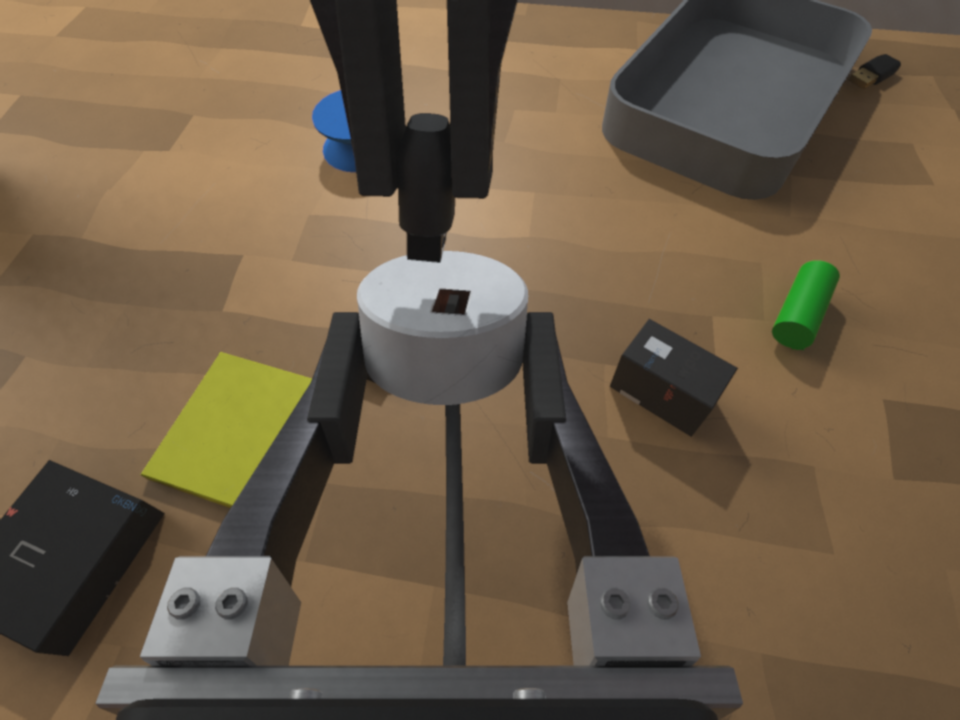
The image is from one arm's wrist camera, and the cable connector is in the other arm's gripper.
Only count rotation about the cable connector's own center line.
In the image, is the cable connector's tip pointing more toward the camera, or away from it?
away
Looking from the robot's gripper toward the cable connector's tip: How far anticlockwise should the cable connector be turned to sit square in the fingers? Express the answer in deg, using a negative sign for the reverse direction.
+0.2
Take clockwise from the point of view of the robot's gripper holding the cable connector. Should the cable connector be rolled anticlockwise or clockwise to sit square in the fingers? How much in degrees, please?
0.2° anticlockwise
